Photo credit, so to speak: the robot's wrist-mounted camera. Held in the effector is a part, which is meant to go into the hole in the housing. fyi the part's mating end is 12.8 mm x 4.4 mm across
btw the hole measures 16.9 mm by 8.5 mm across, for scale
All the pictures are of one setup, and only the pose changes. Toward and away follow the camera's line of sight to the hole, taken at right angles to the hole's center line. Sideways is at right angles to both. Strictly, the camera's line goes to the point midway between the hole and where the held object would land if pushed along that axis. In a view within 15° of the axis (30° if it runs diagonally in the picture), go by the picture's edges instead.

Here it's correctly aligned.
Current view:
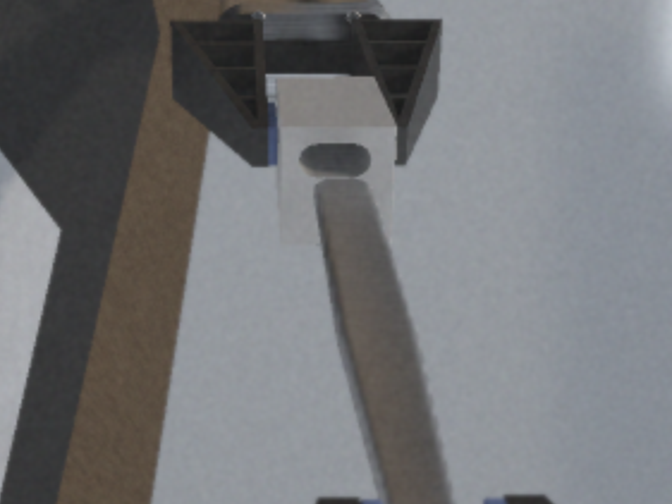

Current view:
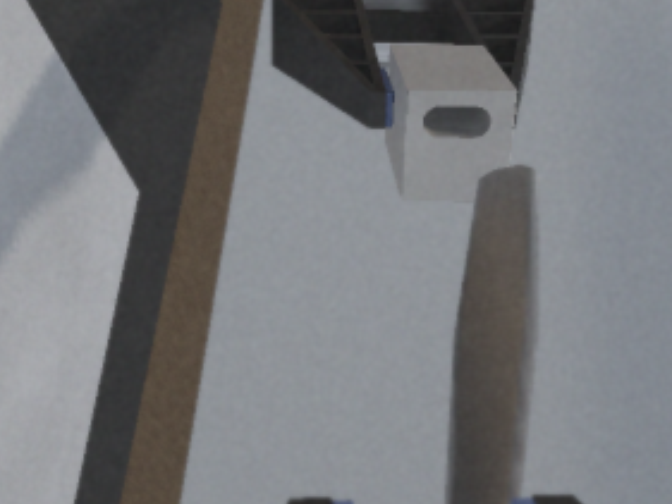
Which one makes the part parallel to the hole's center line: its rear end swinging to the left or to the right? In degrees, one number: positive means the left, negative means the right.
-14.7
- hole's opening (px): (456, 122)

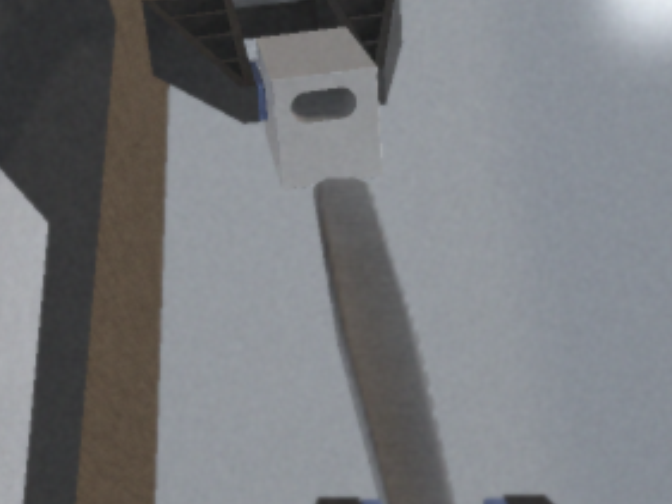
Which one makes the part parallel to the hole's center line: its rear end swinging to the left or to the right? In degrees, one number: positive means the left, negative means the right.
-4.5
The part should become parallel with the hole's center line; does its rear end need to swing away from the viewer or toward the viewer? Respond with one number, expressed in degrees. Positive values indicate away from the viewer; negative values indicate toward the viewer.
+3.4
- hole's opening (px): (323, 105)

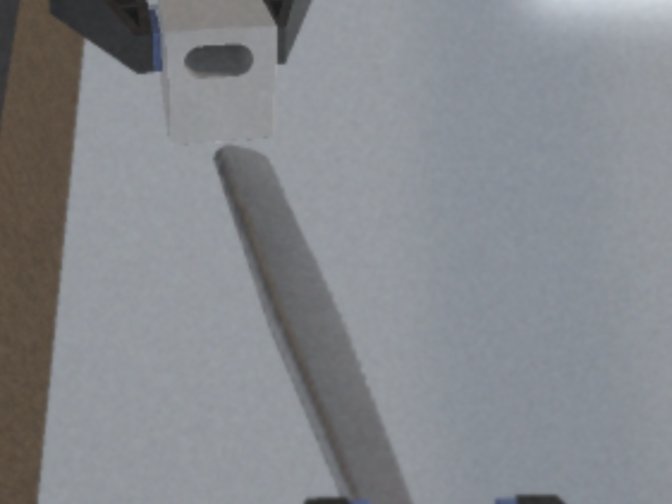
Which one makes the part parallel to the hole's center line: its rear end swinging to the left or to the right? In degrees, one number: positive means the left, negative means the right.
+2.5
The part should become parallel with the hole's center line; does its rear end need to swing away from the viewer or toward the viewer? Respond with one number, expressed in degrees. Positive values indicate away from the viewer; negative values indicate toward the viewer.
-0.1
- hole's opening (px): (218, 61)

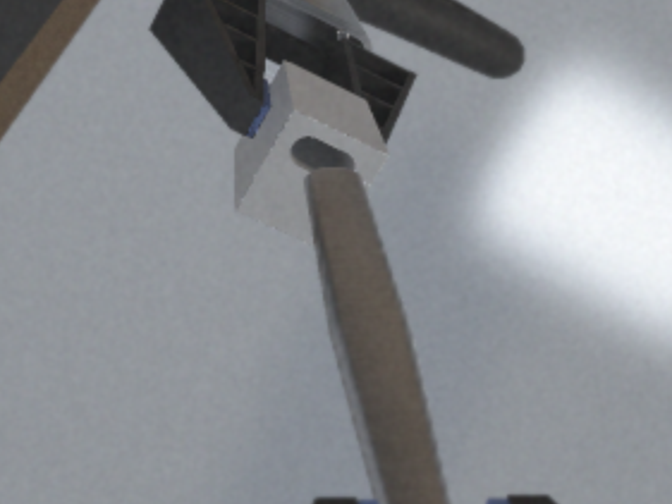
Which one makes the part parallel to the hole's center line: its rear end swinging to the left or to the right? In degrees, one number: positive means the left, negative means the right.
-0.2
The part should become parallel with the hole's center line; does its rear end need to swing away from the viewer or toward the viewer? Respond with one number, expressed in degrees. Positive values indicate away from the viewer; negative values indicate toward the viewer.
+0.2
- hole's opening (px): (322, 159)

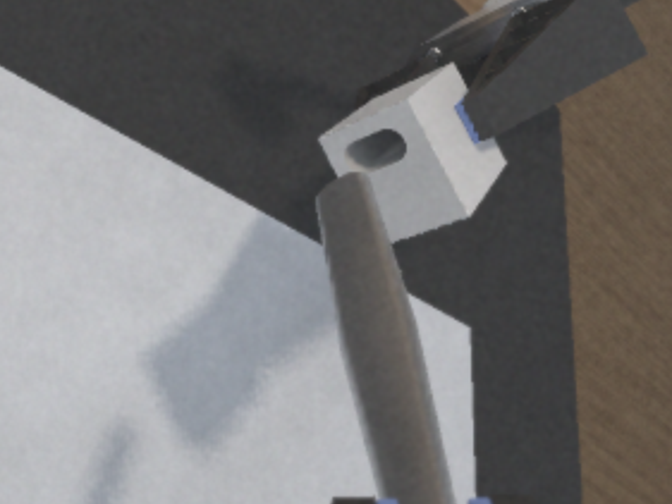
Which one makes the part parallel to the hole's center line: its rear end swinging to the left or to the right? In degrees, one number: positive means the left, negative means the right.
+29.8
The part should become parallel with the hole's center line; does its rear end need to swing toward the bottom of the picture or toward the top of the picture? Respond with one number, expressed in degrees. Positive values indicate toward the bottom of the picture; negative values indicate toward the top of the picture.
-2.0
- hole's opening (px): (374, 151)

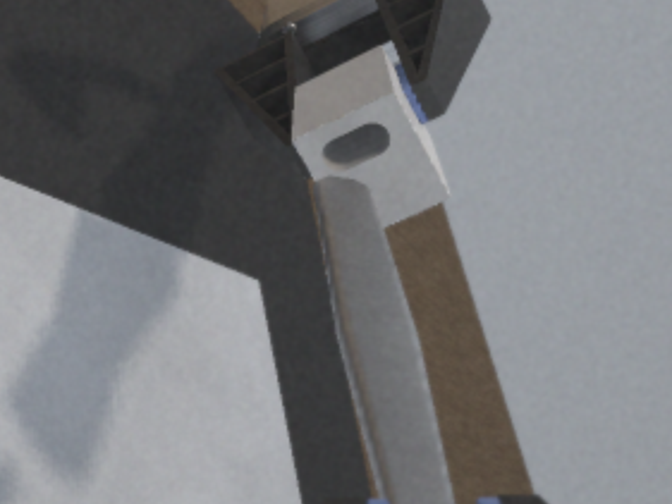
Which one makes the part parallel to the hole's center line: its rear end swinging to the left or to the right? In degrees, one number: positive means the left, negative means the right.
+4.4
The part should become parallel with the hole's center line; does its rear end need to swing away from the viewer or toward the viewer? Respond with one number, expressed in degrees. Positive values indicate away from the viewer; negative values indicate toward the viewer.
+0.3
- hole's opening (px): (356, 147)

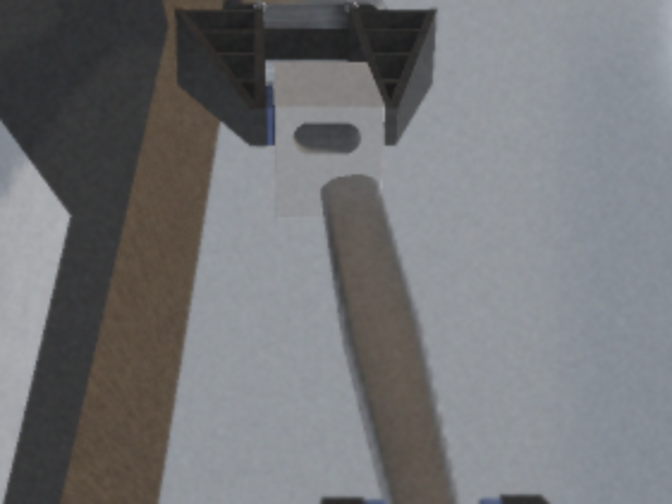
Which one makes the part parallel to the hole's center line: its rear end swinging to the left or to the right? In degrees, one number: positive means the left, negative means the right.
0.0
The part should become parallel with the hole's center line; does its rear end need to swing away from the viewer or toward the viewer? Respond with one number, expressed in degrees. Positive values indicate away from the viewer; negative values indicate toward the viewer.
0.0
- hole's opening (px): (327, 138)
